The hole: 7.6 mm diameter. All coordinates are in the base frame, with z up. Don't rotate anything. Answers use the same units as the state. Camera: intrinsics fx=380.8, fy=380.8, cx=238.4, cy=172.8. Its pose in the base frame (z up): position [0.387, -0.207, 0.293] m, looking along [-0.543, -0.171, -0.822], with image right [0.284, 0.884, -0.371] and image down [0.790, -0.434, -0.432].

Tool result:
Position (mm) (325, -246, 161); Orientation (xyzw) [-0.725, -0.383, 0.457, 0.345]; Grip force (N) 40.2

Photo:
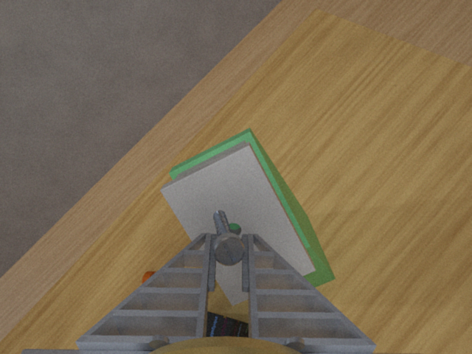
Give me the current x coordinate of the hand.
325

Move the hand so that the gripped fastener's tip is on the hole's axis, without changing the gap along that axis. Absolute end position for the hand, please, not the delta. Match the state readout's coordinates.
(332, -245, 153)
